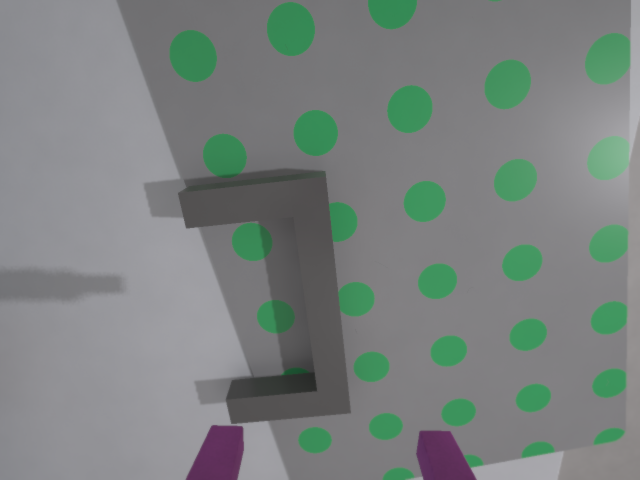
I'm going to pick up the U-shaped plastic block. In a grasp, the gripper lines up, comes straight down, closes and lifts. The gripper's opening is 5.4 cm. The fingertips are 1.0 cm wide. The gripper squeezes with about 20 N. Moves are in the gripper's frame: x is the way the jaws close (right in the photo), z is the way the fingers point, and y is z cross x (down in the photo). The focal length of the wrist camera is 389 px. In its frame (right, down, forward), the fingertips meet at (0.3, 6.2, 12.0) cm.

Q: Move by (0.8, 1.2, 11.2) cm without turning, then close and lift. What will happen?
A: It's held firmly, and lifts cleanly.

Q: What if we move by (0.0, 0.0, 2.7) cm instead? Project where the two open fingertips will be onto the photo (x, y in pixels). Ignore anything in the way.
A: (256, 381) and (400, 384)

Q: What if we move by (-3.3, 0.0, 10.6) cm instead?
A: (218, 286) and (314, 289)
